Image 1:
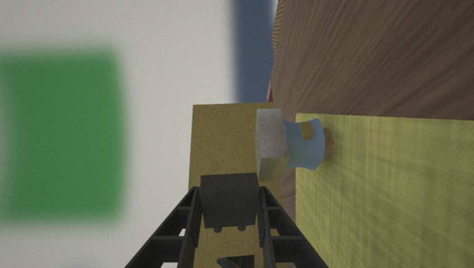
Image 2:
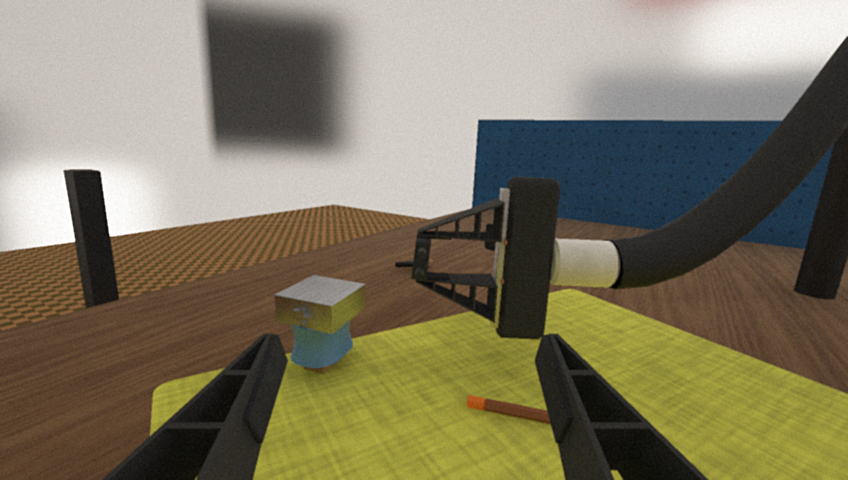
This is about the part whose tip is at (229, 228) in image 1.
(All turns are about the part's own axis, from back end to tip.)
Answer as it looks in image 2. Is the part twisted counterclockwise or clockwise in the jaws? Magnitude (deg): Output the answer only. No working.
Clockwise, 5°
